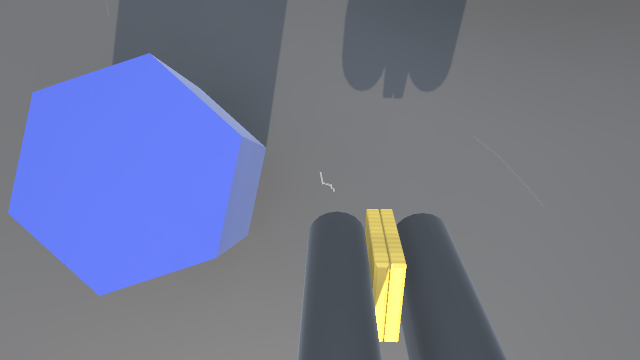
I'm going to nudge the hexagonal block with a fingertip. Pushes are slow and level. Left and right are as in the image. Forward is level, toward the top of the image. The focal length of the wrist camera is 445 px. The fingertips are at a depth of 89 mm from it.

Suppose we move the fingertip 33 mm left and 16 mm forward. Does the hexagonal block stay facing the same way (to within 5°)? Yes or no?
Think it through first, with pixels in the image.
The push goes from (376, 243) to (213, 161).
In the image, it goes mostly left.
The center of mass is at (157, 175). Projected to the push's height, it's at (139, 175).
The push's line passes above the center of mass.
Pushing left, above the center of mass, turns it counterclockwise.
Answer: No

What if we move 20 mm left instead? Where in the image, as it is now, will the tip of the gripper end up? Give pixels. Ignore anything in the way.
(278, 243)

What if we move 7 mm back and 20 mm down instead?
(367, 258)
